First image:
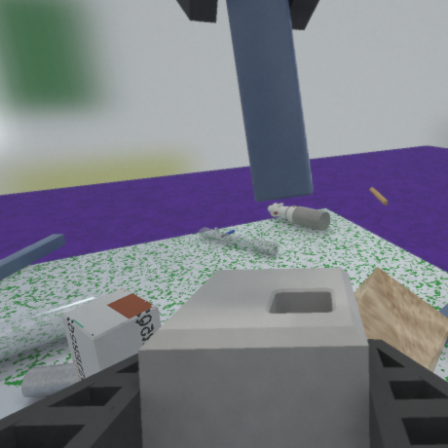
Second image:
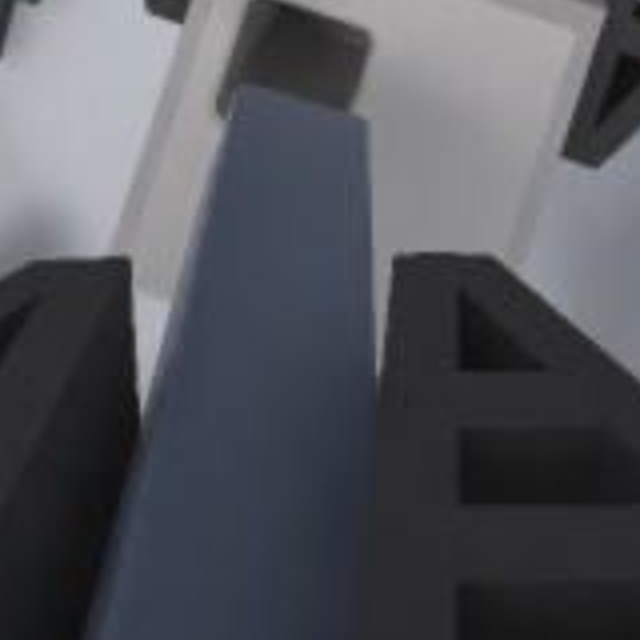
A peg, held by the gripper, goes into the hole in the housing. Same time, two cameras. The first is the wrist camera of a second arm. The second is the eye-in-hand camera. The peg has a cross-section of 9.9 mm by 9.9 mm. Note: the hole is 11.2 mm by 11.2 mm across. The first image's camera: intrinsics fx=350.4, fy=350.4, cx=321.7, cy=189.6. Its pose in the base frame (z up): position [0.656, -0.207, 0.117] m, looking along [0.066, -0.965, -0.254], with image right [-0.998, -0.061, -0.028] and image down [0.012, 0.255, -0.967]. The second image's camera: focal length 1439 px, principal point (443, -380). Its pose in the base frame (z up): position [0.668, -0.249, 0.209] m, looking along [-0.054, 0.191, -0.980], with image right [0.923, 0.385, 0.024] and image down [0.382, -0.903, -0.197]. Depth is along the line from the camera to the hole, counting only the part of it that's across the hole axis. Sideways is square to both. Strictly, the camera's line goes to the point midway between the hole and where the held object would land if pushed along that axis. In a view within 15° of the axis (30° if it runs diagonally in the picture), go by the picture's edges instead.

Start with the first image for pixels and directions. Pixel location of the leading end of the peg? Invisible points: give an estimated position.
(286, 195)
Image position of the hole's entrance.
(302, 299)
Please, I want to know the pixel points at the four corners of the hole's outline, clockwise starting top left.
(275, 289), (331, 288), (333, 311), (267, 312)
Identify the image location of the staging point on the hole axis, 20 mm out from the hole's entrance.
(300, 192)
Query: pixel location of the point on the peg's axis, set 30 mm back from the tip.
(263, 27)
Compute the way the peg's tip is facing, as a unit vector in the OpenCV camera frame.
[0.13, 0.99, 0.08]
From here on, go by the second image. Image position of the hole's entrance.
(292, 76)
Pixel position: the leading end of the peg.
(284, 165)
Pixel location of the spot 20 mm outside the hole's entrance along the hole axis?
(248, 160)
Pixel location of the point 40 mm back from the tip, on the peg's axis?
(239, 510)
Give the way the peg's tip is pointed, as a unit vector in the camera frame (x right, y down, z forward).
[-0.06, 0.00, 1.00]
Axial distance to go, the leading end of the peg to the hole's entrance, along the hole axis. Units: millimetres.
19.5 mm
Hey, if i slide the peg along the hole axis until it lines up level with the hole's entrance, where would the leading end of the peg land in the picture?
(321, 82)
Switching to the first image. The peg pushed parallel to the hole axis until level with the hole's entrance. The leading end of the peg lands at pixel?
(288, 300)
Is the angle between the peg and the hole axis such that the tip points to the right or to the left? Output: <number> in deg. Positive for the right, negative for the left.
+7
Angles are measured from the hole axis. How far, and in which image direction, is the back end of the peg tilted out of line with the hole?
7° to the left
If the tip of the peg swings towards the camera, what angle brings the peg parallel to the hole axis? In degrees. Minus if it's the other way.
+1
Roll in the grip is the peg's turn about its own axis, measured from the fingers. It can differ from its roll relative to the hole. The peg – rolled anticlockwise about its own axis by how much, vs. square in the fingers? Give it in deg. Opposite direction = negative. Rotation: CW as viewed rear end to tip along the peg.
-19
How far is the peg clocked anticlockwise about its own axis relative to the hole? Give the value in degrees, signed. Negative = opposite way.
0
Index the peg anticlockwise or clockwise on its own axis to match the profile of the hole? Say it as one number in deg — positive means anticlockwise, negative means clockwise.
0
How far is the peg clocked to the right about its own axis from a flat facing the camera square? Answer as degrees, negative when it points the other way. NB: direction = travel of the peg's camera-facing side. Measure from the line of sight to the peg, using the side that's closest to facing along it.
-6
